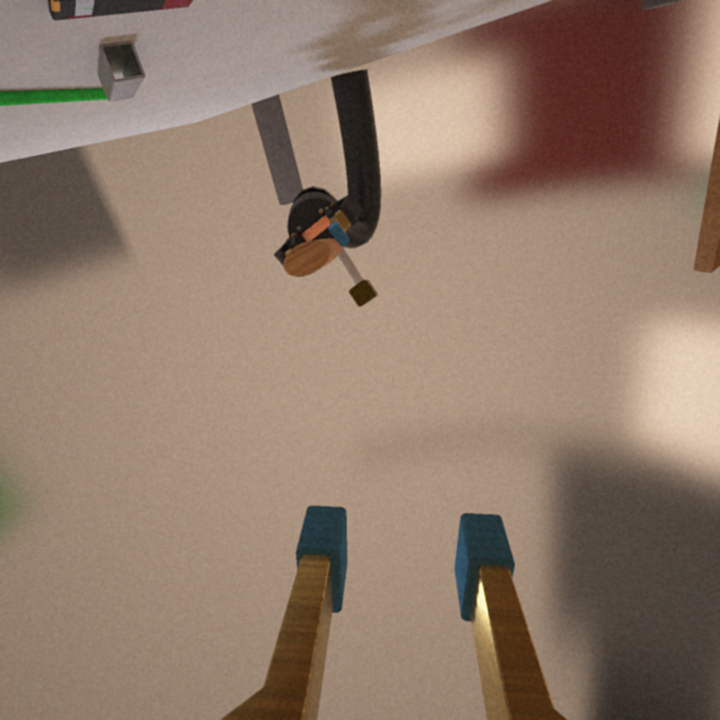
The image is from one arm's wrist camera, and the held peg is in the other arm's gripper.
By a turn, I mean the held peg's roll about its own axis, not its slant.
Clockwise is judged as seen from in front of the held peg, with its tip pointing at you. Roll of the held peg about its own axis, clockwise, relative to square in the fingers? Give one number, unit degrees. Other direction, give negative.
9

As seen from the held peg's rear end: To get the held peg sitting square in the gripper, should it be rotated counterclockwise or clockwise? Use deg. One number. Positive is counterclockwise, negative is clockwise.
-9

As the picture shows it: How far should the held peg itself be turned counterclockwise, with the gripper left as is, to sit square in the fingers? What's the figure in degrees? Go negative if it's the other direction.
9
